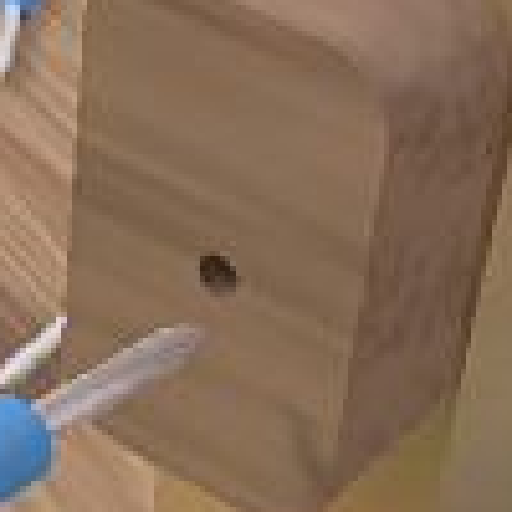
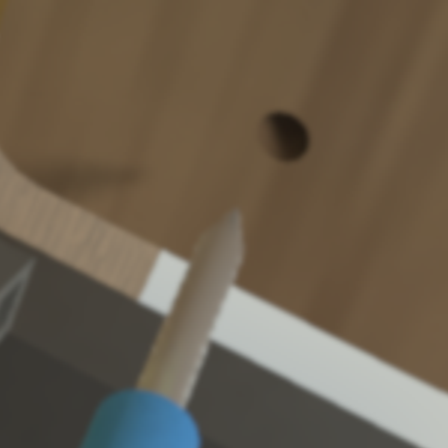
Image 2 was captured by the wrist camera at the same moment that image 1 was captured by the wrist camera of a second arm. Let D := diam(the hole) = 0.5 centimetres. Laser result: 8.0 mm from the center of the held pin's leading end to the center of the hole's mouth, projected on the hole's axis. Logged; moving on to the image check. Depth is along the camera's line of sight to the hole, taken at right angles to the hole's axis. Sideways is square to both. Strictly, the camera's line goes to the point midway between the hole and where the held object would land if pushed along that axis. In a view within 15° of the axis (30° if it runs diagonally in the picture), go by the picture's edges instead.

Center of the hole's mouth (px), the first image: (217, 275)
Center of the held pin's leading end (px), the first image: (204, 326)
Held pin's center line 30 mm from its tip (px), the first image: (26, 433)
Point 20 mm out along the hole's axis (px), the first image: (96, 359)
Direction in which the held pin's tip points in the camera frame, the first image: [0.49, -0.35, 0.80]
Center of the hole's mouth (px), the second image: (283, 136)
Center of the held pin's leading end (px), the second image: (235, 210)
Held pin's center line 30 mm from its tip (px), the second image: (151, 420)
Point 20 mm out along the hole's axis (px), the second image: (205, 236)
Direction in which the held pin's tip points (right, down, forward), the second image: [0.29, -0.50, 0.82]
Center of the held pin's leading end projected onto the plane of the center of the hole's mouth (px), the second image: (265, 171)
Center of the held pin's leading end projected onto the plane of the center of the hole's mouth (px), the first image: (249, 294)
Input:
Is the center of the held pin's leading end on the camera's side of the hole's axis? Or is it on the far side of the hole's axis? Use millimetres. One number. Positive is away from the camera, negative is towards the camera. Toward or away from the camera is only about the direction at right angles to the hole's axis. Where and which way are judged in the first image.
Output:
-2
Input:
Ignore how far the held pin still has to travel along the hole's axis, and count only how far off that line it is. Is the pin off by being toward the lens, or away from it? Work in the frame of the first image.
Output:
Toward the lens, 2 mm.
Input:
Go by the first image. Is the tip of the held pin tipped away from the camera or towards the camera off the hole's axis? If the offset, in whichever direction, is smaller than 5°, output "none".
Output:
Away
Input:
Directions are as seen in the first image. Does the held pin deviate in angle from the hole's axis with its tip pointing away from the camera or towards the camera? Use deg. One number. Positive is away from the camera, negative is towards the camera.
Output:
9
